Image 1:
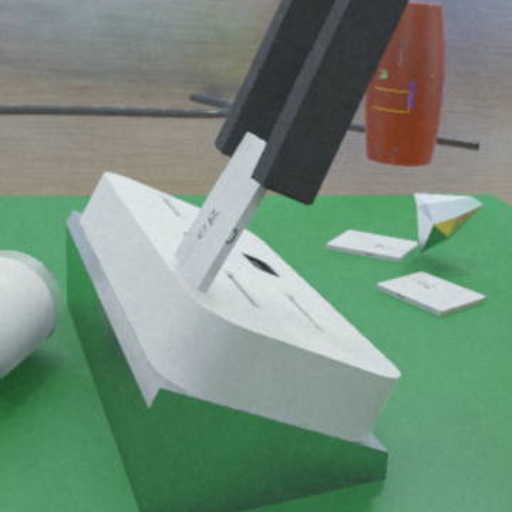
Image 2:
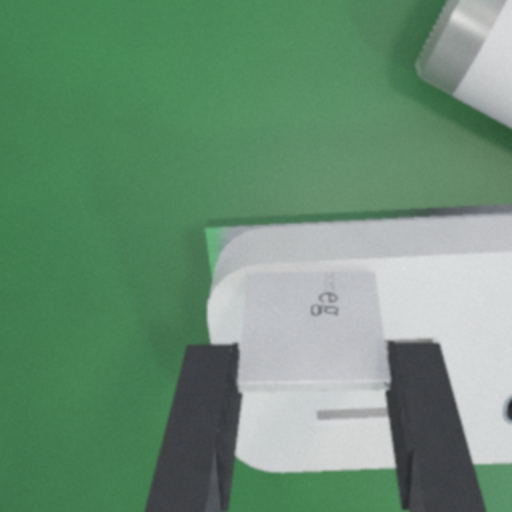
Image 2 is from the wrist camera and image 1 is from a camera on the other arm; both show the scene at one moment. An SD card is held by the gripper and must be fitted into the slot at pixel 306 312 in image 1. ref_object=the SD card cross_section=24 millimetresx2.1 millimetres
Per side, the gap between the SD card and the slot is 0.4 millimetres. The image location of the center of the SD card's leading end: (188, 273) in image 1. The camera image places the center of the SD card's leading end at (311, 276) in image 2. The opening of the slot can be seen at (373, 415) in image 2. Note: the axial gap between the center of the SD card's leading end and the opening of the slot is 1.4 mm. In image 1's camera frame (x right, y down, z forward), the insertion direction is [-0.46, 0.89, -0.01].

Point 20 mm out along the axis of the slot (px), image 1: (344, 240)
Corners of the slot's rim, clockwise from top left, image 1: (284, 292), (294, 296), (330, 333), (320, 329)
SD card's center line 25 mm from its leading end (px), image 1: (249, 171)
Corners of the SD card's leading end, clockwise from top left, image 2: (247, 272), (374, 270), (374, 279), (248, 281)
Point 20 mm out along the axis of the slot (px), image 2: (380, 479)
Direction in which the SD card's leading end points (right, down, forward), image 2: [-0.01, -0.64, 0.77]
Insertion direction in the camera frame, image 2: [-0.01, -0.59, 0.81]
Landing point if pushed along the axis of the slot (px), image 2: (311, 272)
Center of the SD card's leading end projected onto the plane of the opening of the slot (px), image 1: (185, 279)
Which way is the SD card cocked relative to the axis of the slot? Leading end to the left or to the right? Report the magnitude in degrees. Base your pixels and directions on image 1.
Left, 3.3°
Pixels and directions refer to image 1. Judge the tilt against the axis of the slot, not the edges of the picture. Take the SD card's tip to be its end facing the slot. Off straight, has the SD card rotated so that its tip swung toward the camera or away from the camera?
Toward the camera
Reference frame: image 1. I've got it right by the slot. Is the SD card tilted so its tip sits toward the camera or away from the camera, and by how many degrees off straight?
Tip toward the camera, 1.8°
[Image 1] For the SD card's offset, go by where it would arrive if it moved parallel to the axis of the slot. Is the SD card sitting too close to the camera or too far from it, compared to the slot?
Too close
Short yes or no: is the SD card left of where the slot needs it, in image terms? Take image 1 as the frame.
Yes
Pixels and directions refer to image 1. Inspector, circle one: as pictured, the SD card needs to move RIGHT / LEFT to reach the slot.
Right
